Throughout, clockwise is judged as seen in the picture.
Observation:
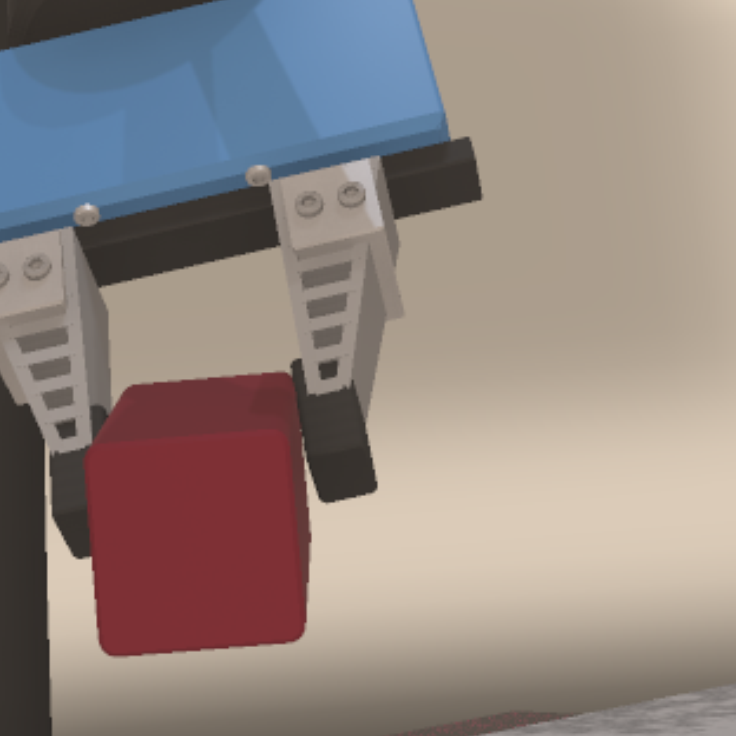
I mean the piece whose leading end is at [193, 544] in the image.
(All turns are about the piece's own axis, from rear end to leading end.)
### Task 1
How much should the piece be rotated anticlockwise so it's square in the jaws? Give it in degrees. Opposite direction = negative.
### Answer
8
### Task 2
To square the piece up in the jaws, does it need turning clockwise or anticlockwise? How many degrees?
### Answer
anticlockwise, 8°
